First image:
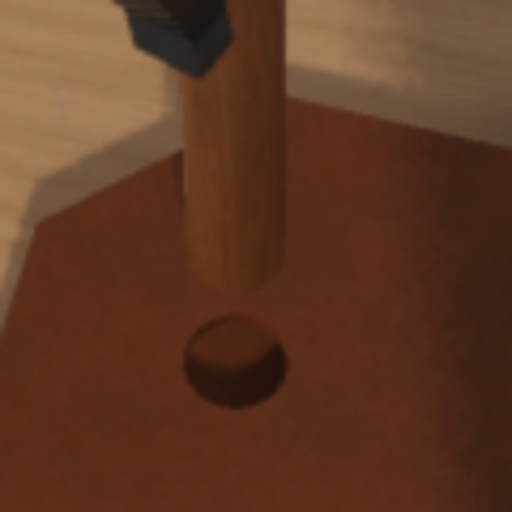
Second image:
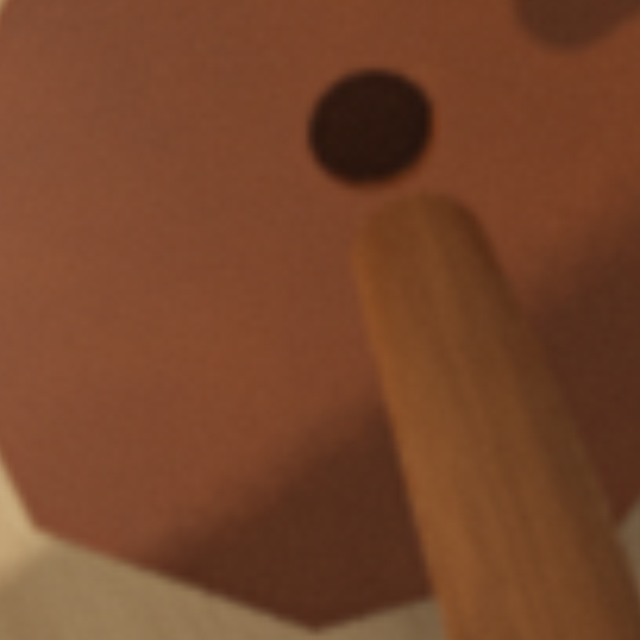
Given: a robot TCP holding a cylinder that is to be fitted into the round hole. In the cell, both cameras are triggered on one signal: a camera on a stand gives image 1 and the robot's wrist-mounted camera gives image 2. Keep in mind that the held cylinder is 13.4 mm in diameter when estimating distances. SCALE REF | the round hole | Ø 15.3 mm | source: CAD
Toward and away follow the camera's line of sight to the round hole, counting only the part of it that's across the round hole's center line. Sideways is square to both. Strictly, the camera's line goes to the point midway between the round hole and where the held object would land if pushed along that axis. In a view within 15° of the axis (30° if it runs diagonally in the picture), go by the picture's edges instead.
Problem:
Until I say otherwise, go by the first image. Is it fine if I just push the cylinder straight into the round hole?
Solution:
Yes. It's lined up and straight, so push it straight in.
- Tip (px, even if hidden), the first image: [235, 257]
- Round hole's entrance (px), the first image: [235, 361]
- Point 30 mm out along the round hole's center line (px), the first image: [234, 265]
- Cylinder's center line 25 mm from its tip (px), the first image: [234, 168]
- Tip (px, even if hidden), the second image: [418, 249]
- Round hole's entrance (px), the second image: [373, 131]
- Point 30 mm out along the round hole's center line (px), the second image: [413, 238]
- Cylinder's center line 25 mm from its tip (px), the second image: [463, 376]
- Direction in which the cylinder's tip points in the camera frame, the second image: [0.00, -0.54, 0.84]
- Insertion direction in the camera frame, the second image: [0.00, -0.54, 0.84]
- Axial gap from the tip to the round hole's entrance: 32 mm
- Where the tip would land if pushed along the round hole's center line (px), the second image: [374, 132]
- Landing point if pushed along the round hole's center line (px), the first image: [237, 360]
